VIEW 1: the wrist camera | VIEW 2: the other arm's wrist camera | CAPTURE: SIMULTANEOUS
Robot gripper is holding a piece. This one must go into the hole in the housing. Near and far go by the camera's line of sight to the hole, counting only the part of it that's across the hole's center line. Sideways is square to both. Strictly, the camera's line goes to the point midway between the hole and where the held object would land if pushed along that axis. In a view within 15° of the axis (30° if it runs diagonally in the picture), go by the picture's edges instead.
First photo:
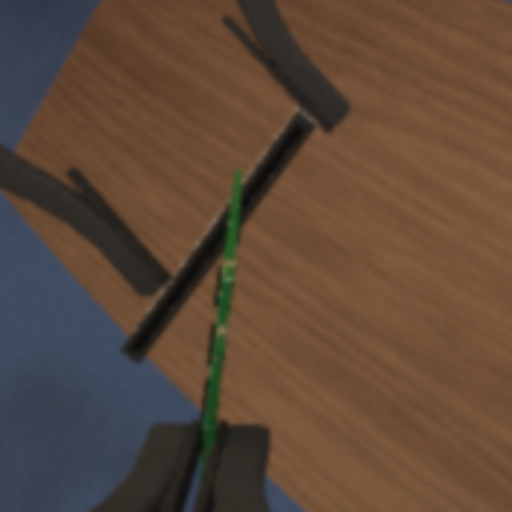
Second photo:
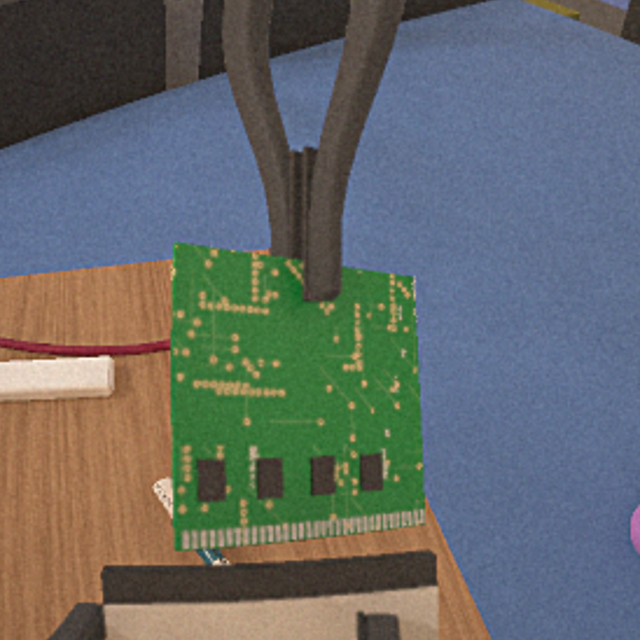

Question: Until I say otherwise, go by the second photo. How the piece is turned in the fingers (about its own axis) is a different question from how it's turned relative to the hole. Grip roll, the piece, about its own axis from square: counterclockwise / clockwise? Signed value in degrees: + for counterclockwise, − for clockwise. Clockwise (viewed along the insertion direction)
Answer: -11
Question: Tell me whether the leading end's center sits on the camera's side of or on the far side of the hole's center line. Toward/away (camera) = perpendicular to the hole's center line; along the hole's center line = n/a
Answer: Far side
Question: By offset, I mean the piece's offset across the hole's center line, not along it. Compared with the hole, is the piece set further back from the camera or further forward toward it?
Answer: Further back
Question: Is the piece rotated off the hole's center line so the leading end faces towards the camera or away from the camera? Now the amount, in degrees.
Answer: Towards, 8°
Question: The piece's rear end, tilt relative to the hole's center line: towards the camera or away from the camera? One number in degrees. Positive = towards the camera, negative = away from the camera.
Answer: -8
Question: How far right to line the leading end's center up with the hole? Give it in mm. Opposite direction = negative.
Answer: -9.7
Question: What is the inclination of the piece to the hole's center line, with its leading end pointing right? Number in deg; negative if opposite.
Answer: -1
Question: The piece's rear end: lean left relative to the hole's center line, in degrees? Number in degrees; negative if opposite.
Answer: -1
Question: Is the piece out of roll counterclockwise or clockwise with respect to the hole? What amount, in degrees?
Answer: Counterclockwise, 28°
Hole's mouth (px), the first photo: (213, 245)
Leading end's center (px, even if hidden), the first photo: (221, 309)
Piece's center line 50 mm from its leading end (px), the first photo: (210, 419)
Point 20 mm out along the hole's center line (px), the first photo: (199, 269)
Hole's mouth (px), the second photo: (270, 565)
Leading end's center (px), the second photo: (313, 538)
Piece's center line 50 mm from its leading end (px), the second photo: (306, 321)
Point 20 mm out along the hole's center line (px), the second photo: (265, 474)
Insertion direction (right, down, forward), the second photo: [0.03, 0.99, -0.11]
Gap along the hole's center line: 2.8 mm
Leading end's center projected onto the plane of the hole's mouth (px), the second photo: (313, 550)
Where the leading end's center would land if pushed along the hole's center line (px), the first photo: (222, 305)
